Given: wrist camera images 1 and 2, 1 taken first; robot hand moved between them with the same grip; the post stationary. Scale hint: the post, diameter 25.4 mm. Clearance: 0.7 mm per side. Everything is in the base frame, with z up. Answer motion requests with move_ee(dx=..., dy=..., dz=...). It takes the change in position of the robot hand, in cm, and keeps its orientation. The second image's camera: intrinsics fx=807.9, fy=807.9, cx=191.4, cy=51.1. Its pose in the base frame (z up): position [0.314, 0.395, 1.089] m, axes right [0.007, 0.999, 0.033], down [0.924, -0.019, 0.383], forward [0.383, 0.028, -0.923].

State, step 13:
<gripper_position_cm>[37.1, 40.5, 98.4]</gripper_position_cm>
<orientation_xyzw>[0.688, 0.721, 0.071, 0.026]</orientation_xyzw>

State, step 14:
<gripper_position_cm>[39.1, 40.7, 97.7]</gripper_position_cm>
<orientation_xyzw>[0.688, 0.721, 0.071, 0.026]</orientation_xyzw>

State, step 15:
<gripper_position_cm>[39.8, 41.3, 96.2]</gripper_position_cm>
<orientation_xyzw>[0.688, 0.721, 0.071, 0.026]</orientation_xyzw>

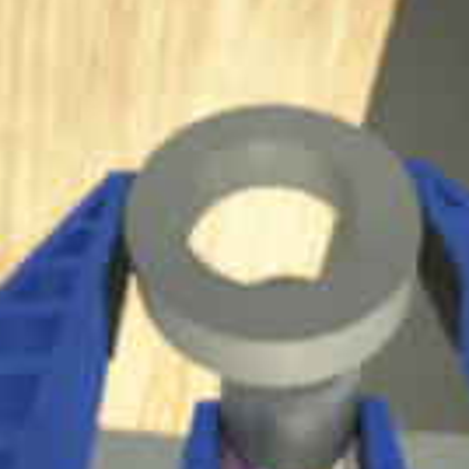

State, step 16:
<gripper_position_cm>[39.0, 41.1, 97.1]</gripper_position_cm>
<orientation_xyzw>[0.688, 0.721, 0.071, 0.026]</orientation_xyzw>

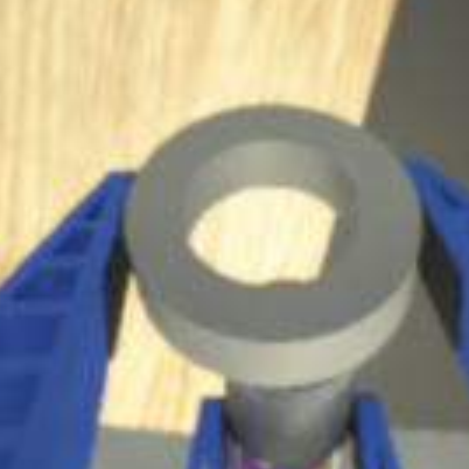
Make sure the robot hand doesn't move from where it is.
move_ee(dx=0.0, dy=0.0, dz=0.0)
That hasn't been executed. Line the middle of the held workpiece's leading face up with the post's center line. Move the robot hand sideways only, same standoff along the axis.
move_ee(dx=0.0, dy=0.3, dz=0.0)
